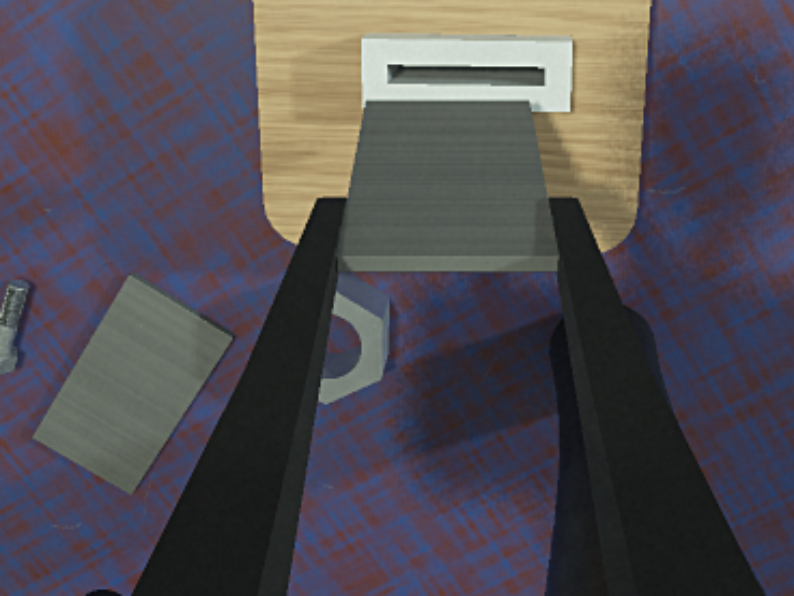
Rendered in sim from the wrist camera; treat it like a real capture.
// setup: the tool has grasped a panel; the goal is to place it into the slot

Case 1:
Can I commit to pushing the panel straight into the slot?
No. Swing the panel's back end 3° to the left and 10° toward the top of the picture, pivoting on its leading end. Shift the panel 3.2 mm to the right and 3.7 mm toward the top of the picture. Then slide it straight in.
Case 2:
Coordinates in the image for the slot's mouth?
x=465, y=75
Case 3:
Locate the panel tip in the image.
x=447, y=106
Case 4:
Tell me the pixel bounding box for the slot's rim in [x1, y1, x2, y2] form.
[387, 64, 545, 86]
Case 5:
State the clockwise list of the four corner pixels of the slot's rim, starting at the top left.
x=387, y=64, x=545, y=67, x=545, y=86, x=387, y=83
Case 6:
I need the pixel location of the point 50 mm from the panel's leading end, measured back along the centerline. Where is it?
x=447, y=215
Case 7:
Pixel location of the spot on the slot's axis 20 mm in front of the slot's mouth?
x=461, y=92
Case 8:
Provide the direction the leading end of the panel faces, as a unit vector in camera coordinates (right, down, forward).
[0.00, -0.46, 0.89]
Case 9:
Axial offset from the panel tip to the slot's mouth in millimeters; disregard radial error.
Can't tell exactly when looking along the axis: roughly 0 to 24 mm. A look from the side would help.
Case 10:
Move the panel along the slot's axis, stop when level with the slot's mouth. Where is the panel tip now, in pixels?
x=452, y=90
